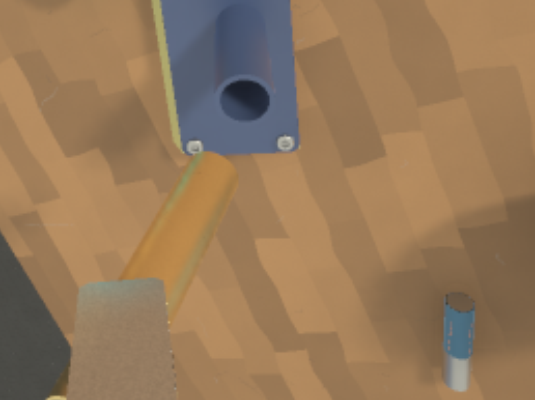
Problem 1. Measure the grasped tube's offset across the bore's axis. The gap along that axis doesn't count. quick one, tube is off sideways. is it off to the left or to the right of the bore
to the left
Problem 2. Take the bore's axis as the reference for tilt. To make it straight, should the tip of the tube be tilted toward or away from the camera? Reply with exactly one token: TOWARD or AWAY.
AWAY
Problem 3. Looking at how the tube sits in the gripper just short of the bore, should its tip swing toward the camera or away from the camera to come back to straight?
Its tip should swing 2° away from the camera.
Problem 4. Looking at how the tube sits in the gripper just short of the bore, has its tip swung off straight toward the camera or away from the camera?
Its tip has swung 2° toward the camera.
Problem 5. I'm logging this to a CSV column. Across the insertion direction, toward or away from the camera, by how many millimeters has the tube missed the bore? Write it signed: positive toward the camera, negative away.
-2
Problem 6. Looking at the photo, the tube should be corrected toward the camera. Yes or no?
Yes
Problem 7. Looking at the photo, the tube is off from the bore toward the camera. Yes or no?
No
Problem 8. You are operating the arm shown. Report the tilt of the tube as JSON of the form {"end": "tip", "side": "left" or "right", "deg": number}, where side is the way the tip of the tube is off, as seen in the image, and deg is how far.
{"end": "tip", "side": "right", "deg": 18}
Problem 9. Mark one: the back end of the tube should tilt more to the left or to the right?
right
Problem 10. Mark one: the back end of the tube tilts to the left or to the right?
left
